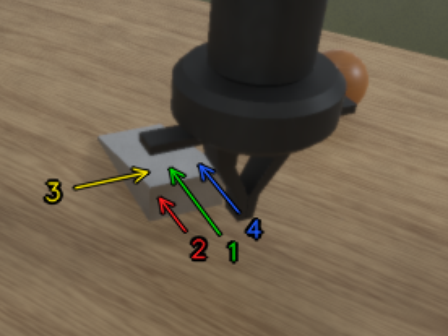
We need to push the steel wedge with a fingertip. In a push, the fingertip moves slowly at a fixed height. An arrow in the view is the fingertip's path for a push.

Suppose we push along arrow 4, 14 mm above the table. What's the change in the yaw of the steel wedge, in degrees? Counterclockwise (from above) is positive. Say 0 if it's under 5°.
14
